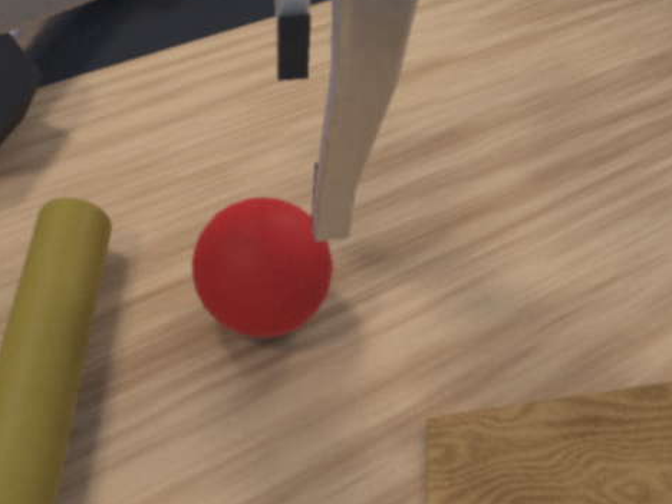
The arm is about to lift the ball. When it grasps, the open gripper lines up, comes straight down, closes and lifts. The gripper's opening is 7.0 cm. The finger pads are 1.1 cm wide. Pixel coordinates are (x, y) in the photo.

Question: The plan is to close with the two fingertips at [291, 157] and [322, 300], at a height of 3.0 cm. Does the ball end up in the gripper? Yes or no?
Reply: No
